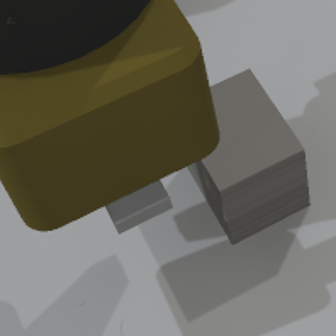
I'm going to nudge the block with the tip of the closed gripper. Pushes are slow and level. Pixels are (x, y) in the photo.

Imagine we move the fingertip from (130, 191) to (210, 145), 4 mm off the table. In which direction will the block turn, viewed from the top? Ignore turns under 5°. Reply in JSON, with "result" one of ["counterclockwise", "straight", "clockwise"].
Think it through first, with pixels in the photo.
In the photo, it goes mostly right.
The center of mass is at (241, 156). Projected to the push's height, it's at (245, 177).
The push's line passes above the center of mass.
Pushing right, above the center of mass, turns it clockwise.
Answer: {"result": "clockwise"}
